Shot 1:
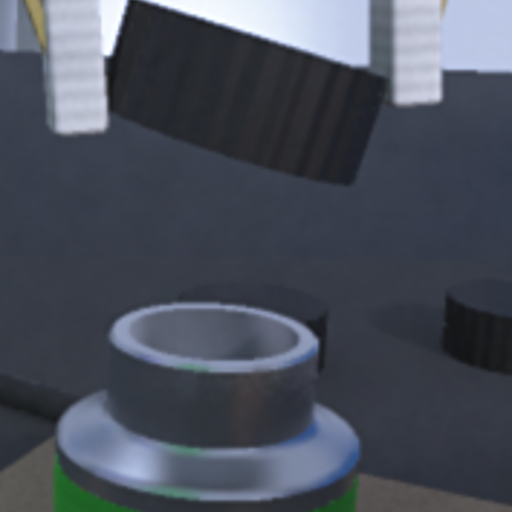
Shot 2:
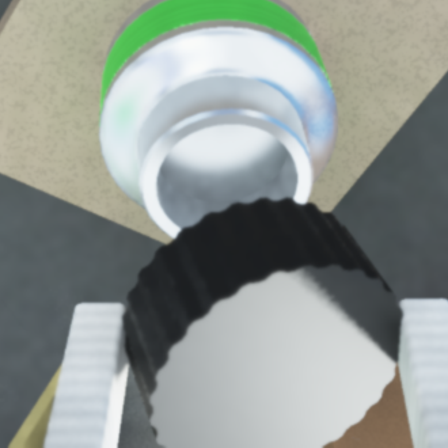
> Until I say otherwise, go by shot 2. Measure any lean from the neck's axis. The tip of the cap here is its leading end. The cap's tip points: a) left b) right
a
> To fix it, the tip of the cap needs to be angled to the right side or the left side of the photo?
It needs to be angled to the right side.
